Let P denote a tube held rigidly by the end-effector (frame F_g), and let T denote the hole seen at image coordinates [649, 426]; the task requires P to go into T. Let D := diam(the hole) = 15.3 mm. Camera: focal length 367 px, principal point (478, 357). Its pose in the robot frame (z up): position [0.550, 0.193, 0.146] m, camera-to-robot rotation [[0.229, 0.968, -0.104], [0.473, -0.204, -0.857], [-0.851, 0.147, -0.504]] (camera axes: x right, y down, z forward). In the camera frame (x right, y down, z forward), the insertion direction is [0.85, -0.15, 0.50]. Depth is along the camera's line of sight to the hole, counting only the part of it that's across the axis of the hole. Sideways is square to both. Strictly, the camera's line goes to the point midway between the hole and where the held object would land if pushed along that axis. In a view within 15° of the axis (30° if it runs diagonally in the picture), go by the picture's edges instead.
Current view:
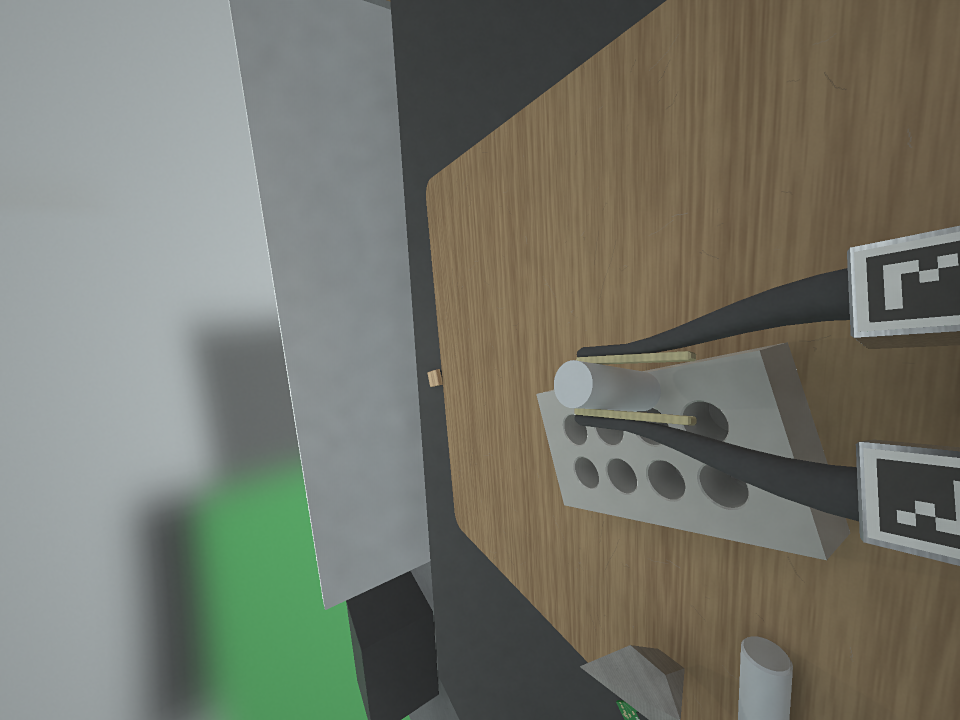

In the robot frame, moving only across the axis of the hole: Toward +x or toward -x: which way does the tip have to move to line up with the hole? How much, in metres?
+x, 0.015 m

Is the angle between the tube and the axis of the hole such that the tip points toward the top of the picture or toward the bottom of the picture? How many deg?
Down, 11 degrees

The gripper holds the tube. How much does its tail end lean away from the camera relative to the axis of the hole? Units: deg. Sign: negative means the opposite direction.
-12

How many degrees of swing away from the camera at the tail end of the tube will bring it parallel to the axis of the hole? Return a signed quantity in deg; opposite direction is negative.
12

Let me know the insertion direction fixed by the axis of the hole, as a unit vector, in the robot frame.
[0.00, 0.00, -1.00]

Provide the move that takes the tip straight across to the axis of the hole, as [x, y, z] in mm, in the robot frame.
[14.7, -6.6, 0.0]

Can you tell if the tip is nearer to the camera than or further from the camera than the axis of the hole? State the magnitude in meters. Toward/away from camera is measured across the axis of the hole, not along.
Nearer, 0.009 m

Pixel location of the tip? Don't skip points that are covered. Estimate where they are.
(642, 391)

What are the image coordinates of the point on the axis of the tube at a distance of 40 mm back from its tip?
(574, 384)

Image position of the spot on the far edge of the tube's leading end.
(627, 396)

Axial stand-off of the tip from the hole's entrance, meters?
0.007 m

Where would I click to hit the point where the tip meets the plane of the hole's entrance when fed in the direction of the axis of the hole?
(654, 387)

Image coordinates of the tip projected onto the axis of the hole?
(638, 430)

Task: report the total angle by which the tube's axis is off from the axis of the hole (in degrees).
16 degrees
